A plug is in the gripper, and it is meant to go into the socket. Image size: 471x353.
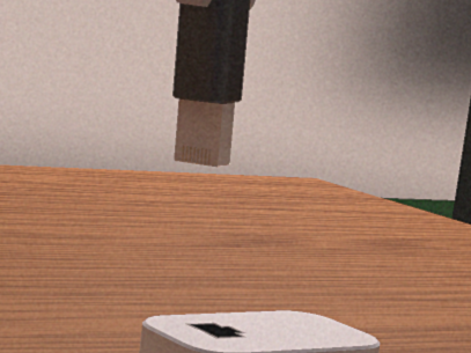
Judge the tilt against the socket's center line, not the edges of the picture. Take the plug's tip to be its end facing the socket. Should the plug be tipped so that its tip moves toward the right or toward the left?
Its tip should move toward the left.

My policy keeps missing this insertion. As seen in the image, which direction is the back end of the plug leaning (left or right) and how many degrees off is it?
Left, 1.9 degrees

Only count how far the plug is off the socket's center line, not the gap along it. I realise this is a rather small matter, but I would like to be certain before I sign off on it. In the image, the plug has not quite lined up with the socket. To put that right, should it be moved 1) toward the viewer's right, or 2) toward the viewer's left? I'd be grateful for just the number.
1

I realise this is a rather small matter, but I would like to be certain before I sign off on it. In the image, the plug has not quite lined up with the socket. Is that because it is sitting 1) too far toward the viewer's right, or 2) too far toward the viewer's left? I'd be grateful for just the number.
2
